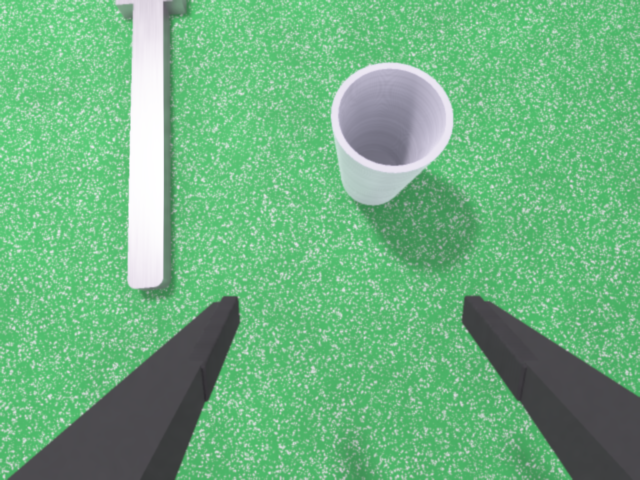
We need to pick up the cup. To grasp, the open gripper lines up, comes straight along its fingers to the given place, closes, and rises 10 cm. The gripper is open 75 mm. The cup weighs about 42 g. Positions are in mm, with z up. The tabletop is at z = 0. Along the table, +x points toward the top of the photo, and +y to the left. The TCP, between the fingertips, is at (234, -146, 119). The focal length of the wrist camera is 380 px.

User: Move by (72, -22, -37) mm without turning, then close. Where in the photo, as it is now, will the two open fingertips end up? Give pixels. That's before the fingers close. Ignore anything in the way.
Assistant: (309, 159) and (467, 158)

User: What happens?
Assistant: The fingers miss it, and close on air.
